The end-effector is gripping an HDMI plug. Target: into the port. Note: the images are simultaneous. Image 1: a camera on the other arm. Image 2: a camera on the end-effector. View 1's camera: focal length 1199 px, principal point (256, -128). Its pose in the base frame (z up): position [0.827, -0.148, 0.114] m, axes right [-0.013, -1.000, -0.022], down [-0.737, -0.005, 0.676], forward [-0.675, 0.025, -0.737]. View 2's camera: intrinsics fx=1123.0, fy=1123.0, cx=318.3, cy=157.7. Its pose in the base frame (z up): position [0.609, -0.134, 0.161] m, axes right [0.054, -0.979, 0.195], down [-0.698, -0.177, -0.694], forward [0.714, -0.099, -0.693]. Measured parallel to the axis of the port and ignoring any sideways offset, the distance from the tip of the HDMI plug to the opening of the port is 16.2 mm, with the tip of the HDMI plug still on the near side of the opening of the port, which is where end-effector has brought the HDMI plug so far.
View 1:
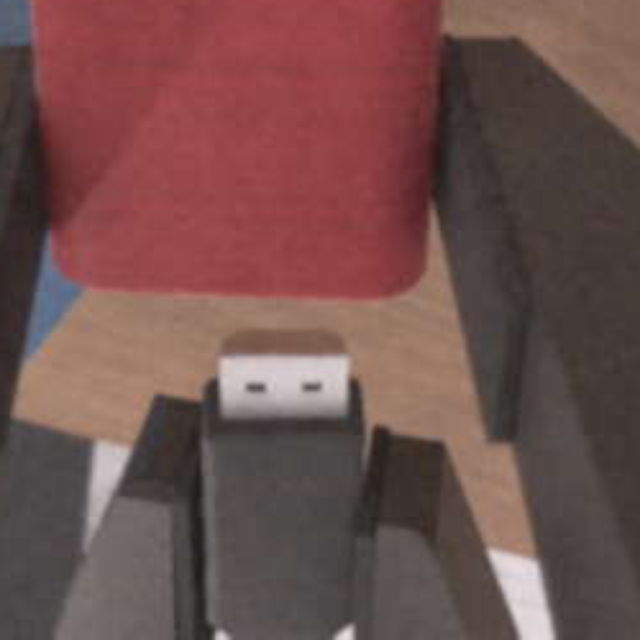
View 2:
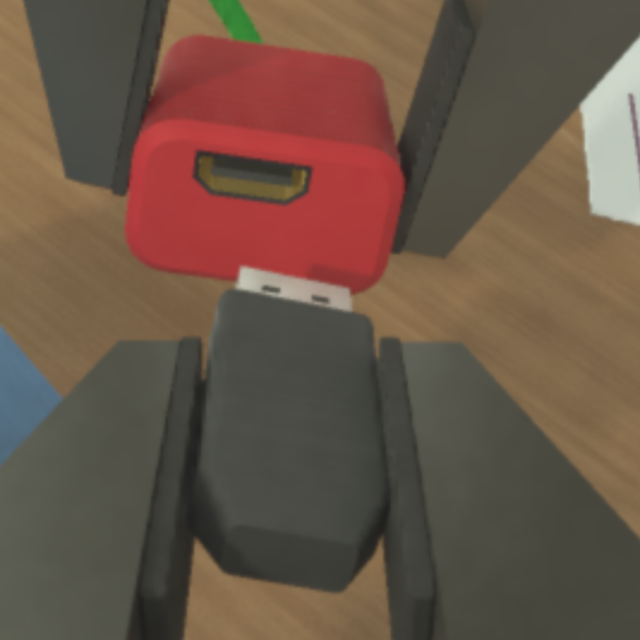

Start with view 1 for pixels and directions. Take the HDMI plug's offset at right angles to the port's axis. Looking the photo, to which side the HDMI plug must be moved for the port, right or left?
Left
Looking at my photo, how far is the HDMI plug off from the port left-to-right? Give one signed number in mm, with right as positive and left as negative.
+7 mm
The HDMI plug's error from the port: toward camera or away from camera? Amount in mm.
Away from camera, 6 mm.
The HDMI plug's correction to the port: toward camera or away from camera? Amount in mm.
Toward camera, 6 mm.
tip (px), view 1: (283, 342)
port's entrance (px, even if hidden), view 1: (215, 266)
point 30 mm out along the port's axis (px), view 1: (219, 483)
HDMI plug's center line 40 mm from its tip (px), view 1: (282, 593)
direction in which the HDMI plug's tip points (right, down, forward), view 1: [0.00, -0.93, -0.38]
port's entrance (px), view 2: (251, 179)
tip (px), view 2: (291, 291)
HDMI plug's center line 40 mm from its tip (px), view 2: (289, 515)
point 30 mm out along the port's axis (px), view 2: (241, 295)
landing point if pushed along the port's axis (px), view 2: (292, 230)
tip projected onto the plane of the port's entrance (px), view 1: (284, 223)
